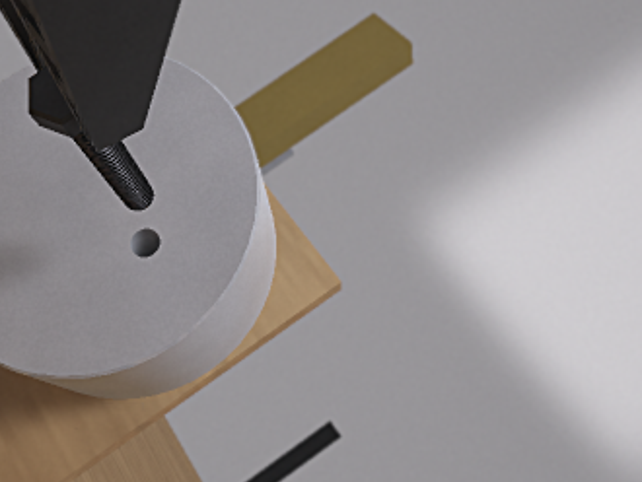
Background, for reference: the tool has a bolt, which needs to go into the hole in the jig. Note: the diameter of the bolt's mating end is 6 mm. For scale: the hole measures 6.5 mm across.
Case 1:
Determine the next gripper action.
Move the bolt 4.7 mm left and 1.4 mm down in the image. Then guide it straight in.
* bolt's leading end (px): (139, 196)
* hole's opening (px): (145, 242)
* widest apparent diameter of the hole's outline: 31 px
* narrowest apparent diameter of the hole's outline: 28 px
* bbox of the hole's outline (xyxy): [130, 228, 160, 257]
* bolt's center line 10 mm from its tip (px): (122, 173)
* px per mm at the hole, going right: 4.6
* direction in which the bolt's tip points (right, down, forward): [0.13, 0.30, 0.95]
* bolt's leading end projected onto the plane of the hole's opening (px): (167, 235)
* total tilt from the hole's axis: 0°
